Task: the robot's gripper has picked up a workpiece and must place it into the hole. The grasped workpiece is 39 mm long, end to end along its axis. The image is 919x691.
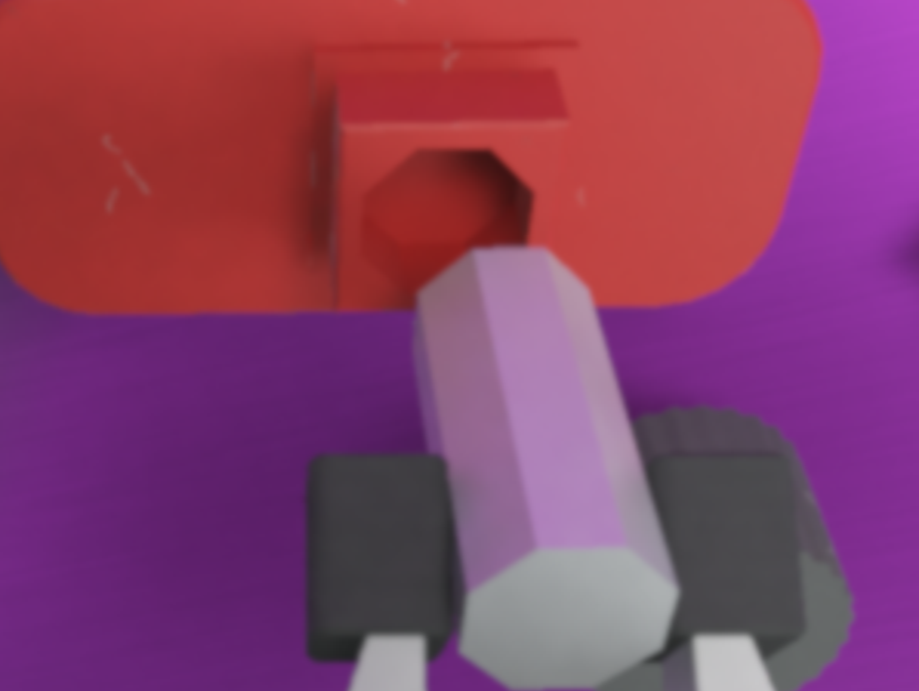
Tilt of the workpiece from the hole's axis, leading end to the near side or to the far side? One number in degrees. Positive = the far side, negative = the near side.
1

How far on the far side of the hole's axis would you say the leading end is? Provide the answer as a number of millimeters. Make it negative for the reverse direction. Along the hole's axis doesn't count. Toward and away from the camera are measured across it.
6.7

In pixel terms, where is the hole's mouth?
(446, 224)

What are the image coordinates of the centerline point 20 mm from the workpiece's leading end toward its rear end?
(530, 461)

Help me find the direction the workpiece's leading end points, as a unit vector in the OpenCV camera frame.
[-0.01, -0.72, 0.69]

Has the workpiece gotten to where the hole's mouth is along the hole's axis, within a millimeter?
no

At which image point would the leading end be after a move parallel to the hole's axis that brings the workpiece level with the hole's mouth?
(490, 273)
